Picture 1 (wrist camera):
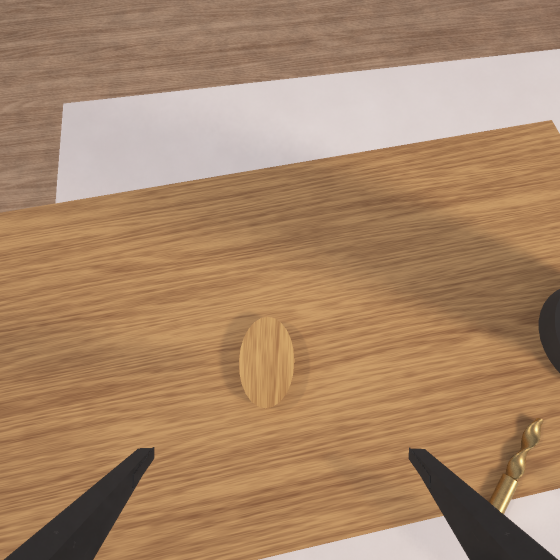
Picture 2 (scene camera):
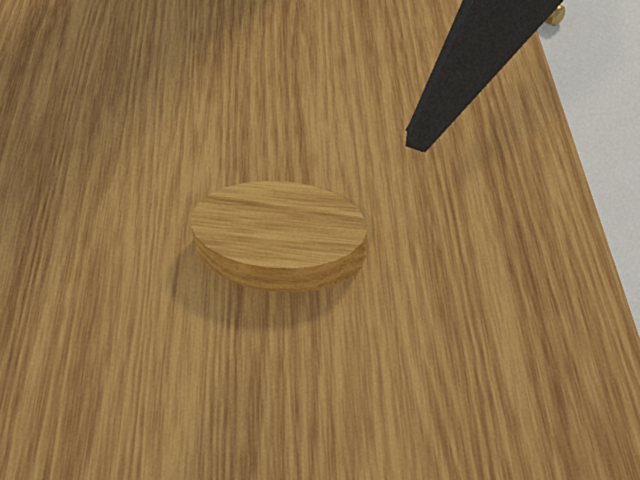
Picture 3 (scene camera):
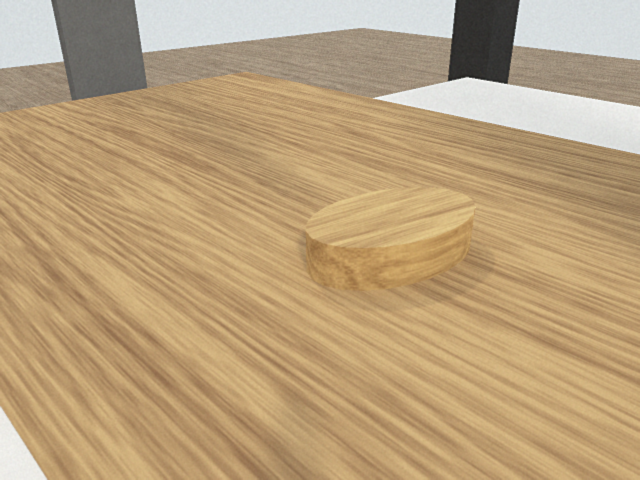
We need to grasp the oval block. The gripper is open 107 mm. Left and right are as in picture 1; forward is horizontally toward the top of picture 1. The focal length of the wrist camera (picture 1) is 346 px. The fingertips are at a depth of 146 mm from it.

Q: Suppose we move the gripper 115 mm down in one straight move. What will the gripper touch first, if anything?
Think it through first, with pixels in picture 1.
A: Path of the gripper's tip: [281, 453] to [281, 429]
Height above the table: 108 mm to -7 mm
After 108 mm, a finger hits the table at [206, 433].
Answer: The table
